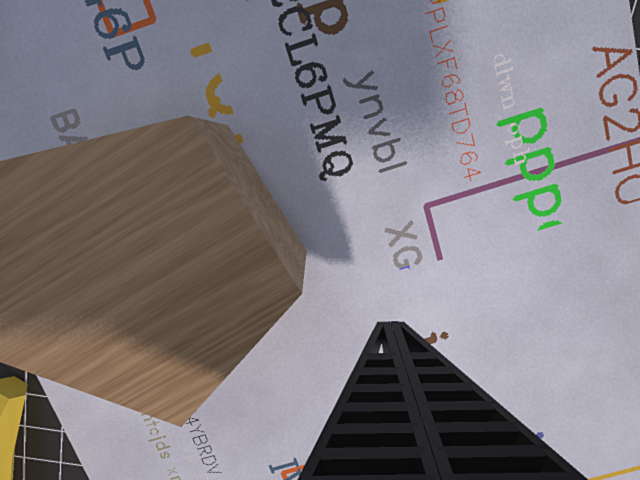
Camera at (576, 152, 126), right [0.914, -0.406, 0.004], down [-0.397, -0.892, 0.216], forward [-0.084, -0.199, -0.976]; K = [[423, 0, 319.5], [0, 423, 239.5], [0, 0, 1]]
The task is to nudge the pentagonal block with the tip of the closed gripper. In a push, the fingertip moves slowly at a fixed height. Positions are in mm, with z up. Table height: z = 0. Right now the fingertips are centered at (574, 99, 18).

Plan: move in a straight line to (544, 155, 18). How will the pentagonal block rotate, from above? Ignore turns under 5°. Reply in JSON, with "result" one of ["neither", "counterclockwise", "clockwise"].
{"result": "counterclockwise"}

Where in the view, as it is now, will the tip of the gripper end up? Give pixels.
(199, 186)

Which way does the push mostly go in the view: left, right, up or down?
left
